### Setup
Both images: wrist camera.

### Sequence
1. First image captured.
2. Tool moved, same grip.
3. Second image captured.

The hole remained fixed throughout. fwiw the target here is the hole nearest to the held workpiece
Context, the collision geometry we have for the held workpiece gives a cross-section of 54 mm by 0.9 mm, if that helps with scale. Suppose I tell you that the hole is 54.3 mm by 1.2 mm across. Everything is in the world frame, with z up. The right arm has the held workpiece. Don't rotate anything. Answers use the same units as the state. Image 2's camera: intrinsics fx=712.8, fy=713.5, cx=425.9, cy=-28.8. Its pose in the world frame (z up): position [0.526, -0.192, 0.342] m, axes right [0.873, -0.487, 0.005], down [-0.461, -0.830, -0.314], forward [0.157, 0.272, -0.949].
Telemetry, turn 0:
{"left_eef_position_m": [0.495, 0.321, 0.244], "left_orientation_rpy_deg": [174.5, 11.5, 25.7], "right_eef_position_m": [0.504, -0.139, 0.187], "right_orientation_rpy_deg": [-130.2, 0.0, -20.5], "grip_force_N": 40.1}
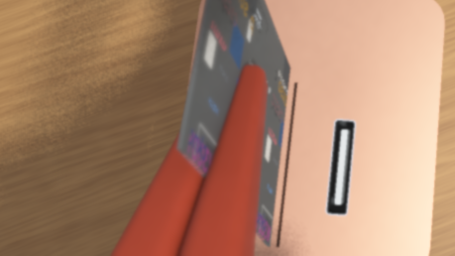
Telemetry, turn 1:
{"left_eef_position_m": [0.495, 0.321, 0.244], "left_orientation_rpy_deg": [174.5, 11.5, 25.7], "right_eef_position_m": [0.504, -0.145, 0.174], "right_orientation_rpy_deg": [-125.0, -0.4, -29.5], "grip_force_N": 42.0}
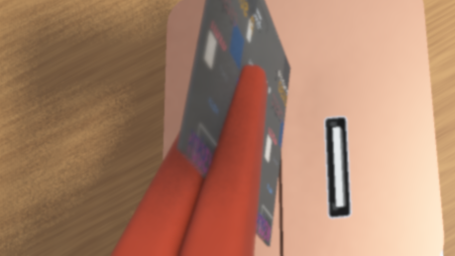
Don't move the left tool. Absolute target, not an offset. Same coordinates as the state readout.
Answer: [0.495, 0.321, 0.244]
